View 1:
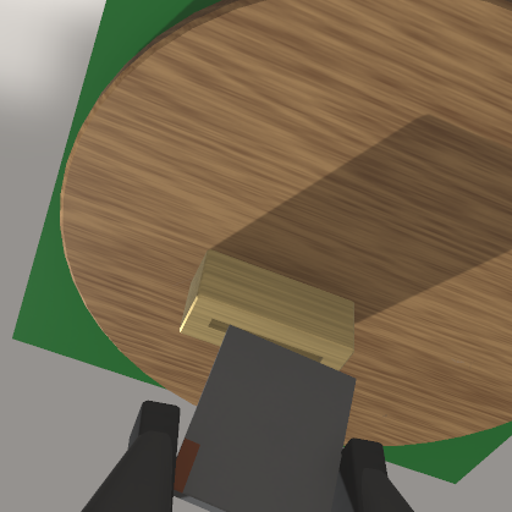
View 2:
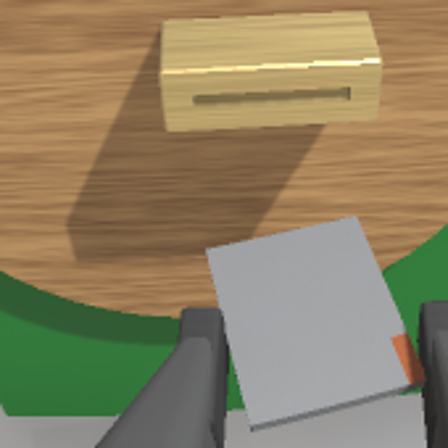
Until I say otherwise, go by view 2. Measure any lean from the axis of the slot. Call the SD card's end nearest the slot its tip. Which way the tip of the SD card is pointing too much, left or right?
It points too much to the left.

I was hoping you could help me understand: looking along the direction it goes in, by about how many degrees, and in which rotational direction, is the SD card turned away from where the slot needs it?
3.8° counterclockwise

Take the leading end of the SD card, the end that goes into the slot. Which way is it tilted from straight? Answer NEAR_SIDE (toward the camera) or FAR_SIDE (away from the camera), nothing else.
FAR_SIDE

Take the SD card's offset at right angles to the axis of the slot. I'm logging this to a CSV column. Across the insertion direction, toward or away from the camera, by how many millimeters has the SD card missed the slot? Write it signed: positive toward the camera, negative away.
-15.6

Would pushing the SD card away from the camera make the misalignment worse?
Yes
